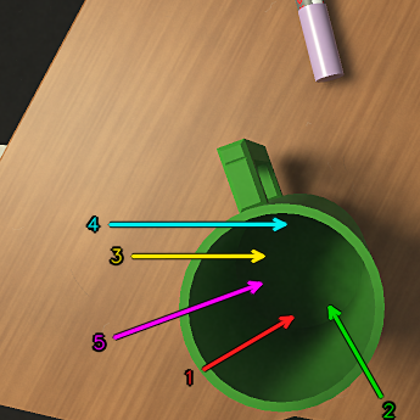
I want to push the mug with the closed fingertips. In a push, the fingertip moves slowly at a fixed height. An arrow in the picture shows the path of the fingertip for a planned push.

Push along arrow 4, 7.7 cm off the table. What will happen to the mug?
It slides, and turns clockwise by about 25° (seen from above).
